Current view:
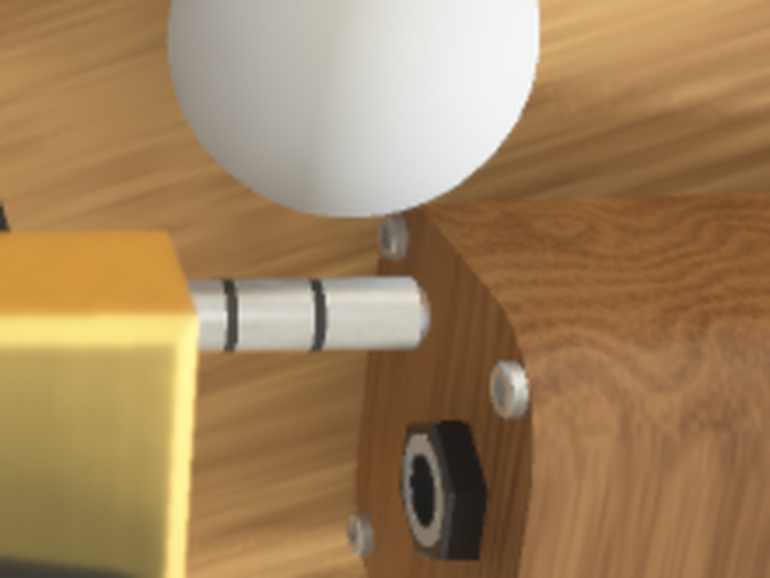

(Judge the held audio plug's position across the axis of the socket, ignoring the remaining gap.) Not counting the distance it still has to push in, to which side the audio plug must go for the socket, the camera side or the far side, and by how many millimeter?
To the far side, 16.2 mm.

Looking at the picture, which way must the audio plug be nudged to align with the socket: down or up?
Down

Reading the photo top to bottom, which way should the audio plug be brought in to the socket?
Toward the bottom

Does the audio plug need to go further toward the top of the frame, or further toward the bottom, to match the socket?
Further toward the bottom
